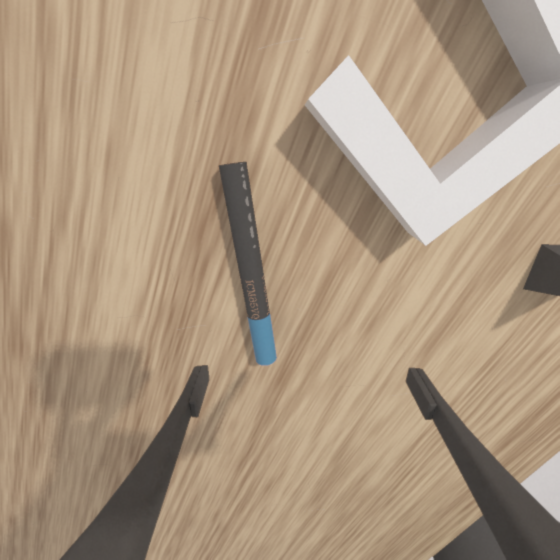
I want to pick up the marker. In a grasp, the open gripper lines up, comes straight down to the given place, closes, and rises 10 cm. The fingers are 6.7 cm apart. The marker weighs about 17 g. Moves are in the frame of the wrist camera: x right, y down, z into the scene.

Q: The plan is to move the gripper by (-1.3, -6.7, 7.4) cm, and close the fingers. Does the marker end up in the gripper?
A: No

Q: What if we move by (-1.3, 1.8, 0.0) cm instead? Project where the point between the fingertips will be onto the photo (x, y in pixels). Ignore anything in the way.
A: (268, 425)

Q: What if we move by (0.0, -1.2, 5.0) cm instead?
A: (298, 317)

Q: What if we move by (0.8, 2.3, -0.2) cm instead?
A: (330, 442)

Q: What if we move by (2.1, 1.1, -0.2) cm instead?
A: (370, 407)
